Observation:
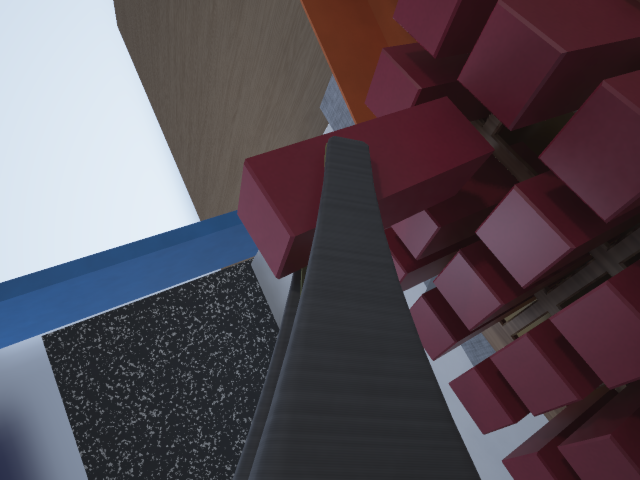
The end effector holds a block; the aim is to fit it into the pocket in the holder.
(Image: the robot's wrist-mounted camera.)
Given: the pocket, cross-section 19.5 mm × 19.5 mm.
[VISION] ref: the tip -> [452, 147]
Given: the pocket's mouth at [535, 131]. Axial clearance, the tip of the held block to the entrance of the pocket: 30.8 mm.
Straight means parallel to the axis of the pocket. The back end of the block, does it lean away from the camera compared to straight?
No
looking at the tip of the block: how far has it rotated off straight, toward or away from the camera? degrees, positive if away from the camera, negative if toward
+2.2°
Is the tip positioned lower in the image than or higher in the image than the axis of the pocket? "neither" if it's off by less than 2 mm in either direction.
higher
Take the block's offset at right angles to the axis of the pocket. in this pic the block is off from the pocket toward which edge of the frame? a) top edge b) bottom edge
a
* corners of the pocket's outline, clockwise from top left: [531, 78], [588, 126], [538, 181], [492, 135]
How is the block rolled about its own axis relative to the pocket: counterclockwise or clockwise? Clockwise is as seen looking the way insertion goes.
clockwise
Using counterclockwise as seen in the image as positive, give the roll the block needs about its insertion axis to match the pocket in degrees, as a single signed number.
5.6
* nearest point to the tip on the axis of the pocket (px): [454, 158]
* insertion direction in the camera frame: [0.85, -0.32, 0.42]
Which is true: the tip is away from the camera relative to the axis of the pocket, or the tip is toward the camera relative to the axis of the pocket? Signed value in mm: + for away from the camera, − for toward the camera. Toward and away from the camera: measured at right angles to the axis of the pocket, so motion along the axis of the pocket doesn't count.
-0.2
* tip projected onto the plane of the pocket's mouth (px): [533, 122]
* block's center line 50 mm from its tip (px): [270, 219]
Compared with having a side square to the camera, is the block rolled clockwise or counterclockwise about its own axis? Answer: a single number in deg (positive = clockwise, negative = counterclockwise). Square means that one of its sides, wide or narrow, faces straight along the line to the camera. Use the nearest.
-26.0
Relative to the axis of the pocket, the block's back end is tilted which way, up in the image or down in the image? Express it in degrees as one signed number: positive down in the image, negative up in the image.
3.1
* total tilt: 3.8°
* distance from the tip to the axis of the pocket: 2.6 mm
